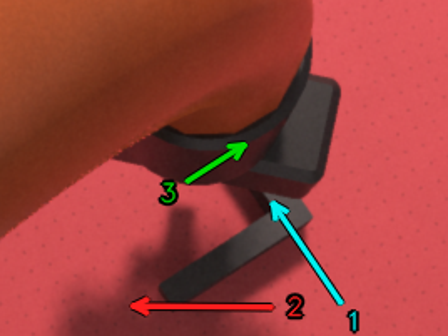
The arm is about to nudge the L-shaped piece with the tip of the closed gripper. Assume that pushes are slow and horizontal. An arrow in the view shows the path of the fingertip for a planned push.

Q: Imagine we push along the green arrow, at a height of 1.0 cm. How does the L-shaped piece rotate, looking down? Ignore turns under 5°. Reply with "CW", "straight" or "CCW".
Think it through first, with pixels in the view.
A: The push goes from [187, 181] to [244, 144].
In the view, it goes mostly right.
The center of mass is at [242, 223].
The push's line passes above the center of mass.
Pushing right, above the center of mass, turns it clockwise.
Answer: CW
